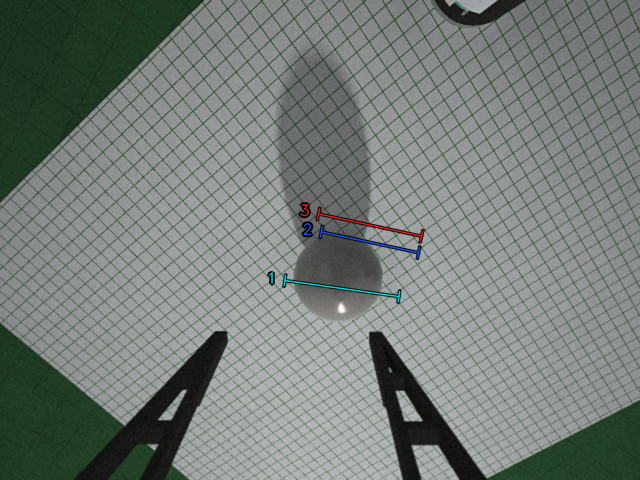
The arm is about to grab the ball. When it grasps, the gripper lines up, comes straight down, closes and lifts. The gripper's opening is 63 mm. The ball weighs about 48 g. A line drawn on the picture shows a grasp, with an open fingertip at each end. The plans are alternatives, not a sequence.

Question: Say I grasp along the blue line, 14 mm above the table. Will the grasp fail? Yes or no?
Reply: Yes

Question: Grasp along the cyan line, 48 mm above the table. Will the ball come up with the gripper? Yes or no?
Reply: No
